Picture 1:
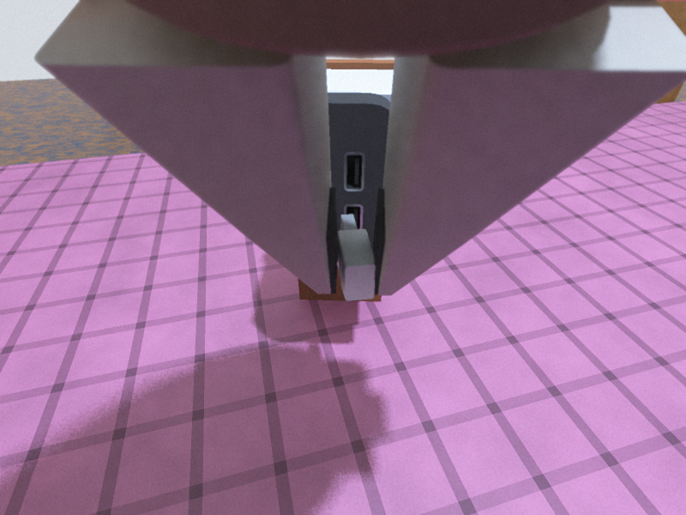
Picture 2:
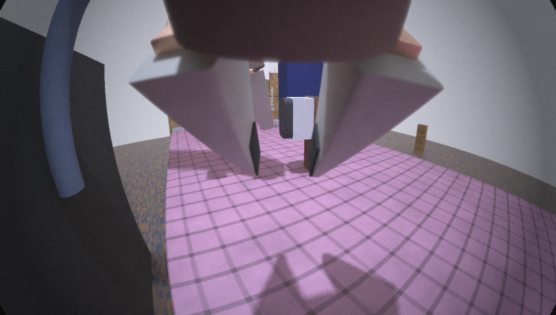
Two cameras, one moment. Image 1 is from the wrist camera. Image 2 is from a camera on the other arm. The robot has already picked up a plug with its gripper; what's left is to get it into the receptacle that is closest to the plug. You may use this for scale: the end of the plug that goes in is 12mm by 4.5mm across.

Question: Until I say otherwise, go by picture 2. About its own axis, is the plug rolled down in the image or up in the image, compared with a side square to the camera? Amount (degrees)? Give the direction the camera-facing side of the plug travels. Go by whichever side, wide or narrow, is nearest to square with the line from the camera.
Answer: Hard to tell from this view: somewhere between 23.0° up and 40.0° down. I'd look again from closer, or from another side.
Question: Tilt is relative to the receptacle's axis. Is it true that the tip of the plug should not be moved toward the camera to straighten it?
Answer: No
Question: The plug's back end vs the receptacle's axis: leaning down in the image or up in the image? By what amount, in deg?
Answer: down, 0.7°
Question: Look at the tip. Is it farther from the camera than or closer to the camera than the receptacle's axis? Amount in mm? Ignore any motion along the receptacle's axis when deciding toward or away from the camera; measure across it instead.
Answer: farther, 2 mm
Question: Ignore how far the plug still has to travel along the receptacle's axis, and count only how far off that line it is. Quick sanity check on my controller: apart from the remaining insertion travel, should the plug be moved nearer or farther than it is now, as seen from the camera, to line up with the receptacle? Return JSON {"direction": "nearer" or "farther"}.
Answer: {"direction": "nearer"}
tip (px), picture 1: [346, 228]
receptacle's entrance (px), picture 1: [353, 221]
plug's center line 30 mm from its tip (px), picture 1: [359, 281]
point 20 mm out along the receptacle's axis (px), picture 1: [352, 252]
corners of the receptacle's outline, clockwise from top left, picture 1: [346, 206], [360, 206], [359, 235], [346, 235]
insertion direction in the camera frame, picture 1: [0.04, -0.60, 0.80]
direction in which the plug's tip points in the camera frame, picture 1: [-0.12, -0.59, 0.80]
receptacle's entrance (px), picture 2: [282, 124]
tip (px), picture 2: [278, 123]
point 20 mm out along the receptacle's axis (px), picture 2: [270, 124]
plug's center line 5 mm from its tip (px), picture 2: [275, 123]
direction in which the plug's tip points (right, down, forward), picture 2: [0.94, -0.11, 0.33]
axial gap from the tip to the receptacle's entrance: 7 mm
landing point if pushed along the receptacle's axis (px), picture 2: [282, 123]
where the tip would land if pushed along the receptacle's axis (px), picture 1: [347, 218]
